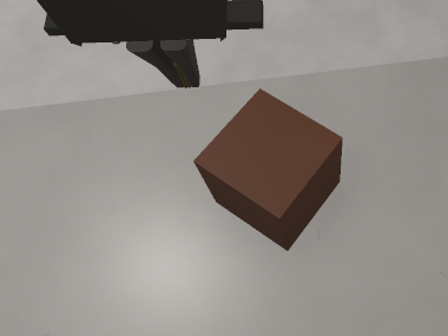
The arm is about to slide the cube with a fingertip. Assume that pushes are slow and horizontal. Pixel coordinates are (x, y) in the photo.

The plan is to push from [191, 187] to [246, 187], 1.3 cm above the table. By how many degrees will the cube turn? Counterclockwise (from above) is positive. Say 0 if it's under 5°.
11
